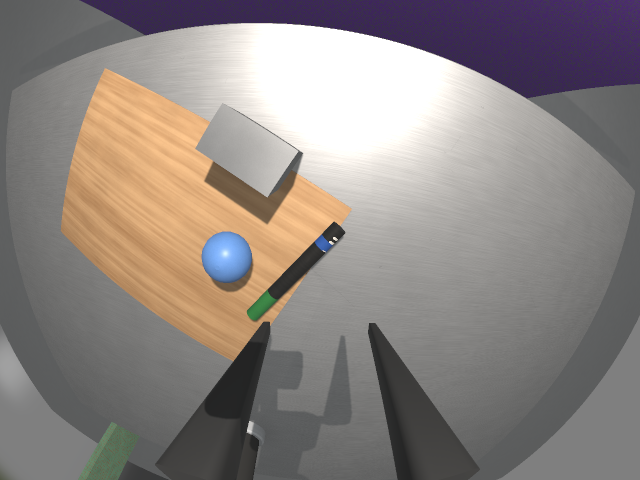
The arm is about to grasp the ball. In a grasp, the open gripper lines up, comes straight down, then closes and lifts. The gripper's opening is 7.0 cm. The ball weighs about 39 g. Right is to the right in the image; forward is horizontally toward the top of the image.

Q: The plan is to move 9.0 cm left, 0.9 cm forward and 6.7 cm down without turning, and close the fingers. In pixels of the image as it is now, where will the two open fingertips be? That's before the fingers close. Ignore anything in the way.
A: (195, 272) and (260, 275)

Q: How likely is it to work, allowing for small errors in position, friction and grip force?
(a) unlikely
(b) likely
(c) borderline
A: c

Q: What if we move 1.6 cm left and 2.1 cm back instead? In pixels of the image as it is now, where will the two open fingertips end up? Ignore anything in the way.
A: (252, 346) and (344, 349)

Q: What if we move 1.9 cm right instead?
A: (296, 327) and (393, 326)

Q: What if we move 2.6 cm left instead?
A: (235, 324) and (331, 328)

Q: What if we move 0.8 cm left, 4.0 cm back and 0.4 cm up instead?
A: (264, 367) and (353, 369)
